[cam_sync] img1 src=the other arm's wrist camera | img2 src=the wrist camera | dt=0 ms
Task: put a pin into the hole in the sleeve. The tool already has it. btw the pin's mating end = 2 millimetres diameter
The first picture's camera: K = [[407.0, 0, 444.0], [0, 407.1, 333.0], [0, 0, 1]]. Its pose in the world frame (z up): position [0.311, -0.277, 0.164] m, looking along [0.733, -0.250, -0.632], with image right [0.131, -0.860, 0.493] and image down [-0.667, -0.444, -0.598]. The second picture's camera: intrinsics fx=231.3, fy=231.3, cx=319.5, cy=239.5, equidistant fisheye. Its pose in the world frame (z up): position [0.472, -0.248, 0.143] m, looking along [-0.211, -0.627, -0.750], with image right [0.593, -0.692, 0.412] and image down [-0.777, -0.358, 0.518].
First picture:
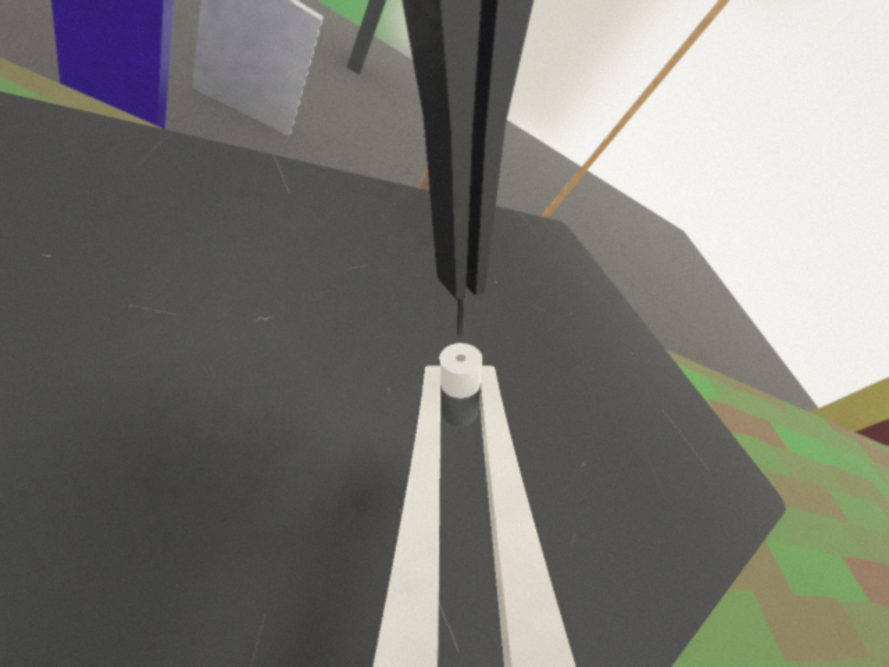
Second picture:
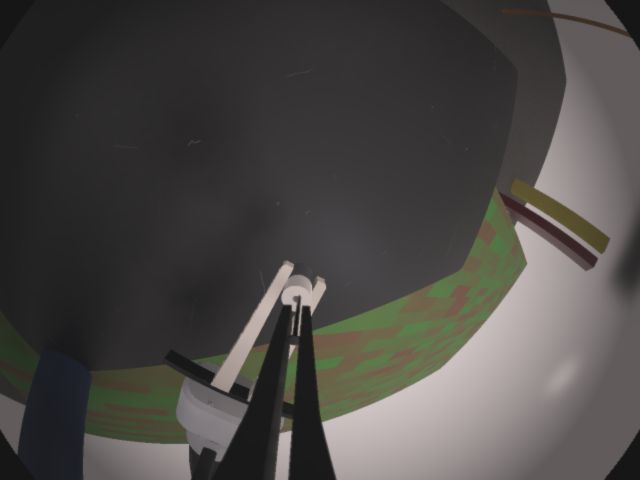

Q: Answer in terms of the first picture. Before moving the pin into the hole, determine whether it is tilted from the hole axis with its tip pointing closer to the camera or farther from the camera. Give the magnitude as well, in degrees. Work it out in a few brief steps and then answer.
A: If it were straight, the pin would be seen about 47° from end-on
It's seen about 49° from end-on
Its tail end leans 49 - 47 = 2° farther from the camera, so its tip points closer to the camera
Answer: Closer, 2°

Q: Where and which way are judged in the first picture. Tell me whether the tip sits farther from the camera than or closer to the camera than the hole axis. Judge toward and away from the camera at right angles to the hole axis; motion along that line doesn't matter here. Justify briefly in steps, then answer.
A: The first picture: tip at (459, 339), hole at (460, 358)
The second picture: tip at (299, 294), hole at (296, 299)
Let g be the gap along the axis, d the offset away from the first picture's camera, and s the offset to the right in the first picture
s ≈ -0.7 mm
In the first picture it looks 6.9 mm out along the axis: 0.7 g + 0.72 d = 6.9
In the second picture it looks -2.3 mm out along the axis: 0.51 g - 0.8 d + 0.31 s = -2.3
Solving: g = 4.3 mm, d = 5.4 mm
Answer: Farther
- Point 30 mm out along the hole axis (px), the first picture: (462, 292)
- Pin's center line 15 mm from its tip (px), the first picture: (460, 307)
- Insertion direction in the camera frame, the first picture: [0.01, 0.74, 0.67]
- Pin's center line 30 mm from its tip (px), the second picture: (295, 329)
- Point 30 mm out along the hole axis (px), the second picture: (290, 335)
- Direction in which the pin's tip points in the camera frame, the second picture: [-0.03, -0.23, 0.97]
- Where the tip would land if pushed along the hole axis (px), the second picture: (300, 290)
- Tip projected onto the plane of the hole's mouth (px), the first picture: (459, 347)

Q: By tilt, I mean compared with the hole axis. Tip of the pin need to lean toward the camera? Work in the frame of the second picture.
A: Yes

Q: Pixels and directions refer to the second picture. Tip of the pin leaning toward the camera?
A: No
